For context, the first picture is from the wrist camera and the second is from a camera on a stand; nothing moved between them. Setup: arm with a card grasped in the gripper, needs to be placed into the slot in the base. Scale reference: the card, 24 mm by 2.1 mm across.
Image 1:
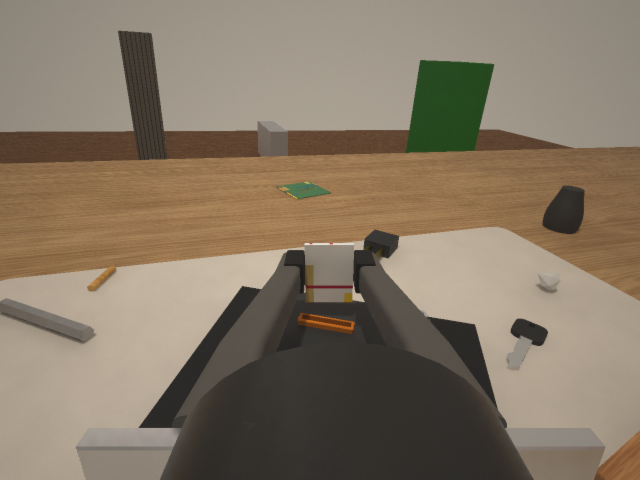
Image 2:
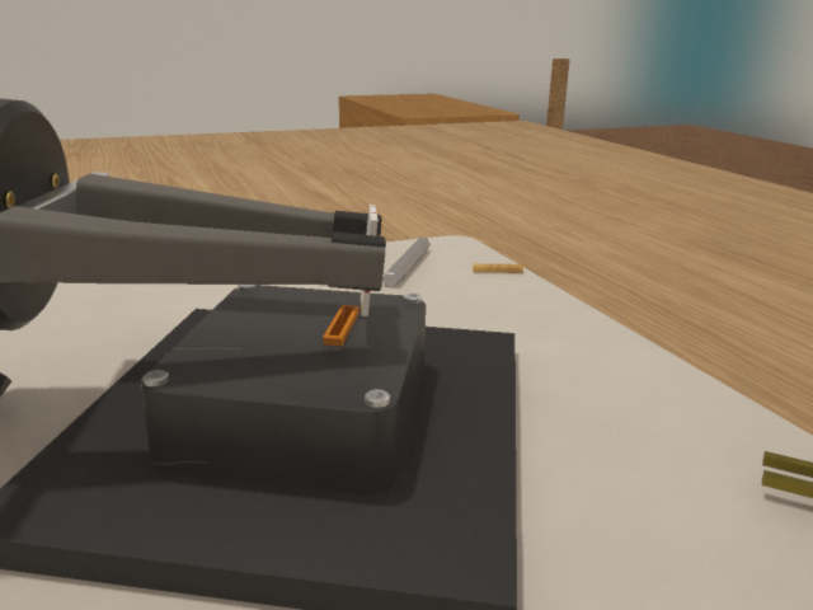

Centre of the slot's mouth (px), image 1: (326, 320)
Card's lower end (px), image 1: (328, 301)
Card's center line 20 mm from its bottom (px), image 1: (329, 266)
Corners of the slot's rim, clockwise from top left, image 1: (302, 314), (351, 322), (350, 327), (300, 318)
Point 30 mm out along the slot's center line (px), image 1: (330, 269)
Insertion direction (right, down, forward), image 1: [-0.05, 0.90, 0.44]
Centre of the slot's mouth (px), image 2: (341, 320)
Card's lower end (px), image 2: (364, 304)
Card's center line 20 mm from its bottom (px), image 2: (369, 247)
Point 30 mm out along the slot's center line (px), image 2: (341, 236)
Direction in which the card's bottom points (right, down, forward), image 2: [-0.11, 0.94, 0.31]
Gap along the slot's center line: 0.64 cm
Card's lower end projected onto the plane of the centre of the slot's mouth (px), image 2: (364, 321)
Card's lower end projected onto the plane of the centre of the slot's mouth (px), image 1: (328, 311)
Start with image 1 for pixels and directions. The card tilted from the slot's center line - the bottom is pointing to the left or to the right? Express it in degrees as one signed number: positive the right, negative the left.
3.4
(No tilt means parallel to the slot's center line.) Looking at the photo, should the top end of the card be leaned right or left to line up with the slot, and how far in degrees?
Right, 3.4°
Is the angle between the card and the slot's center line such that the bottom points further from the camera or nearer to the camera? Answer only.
Nearer
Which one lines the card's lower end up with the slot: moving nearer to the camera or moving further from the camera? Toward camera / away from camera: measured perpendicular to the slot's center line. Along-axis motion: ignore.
Nearer
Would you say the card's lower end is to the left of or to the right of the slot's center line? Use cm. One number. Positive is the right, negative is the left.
0.06
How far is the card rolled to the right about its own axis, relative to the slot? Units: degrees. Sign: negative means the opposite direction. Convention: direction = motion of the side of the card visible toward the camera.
11.5
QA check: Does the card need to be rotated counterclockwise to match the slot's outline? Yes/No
No
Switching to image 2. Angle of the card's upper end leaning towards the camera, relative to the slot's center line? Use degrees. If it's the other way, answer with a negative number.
-3.1
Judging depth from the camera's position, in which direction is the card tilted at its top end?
Away from the camera's position
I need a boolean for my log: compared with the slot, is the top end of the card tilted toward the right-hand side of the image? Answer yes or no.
yes
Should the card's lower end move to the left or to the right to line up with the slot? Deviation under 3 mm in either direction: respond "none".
Left
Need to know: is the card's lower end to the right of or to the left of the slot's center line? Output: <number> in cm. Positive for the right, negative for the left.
0.76
